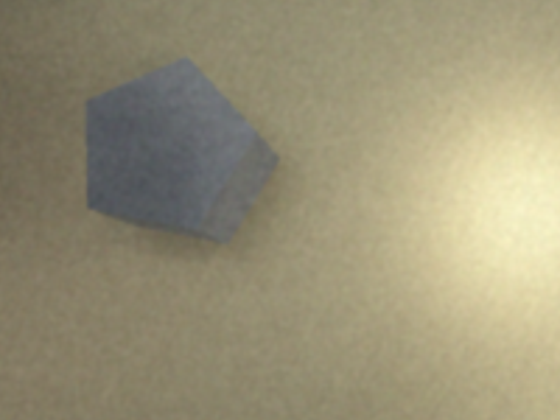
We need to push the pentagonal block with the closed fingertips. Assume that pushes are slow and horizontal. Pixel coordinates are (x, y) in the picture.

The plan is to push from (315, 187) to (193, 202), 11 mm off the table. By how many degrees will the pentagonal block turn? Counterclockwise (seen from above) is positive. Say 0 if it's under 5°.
-27
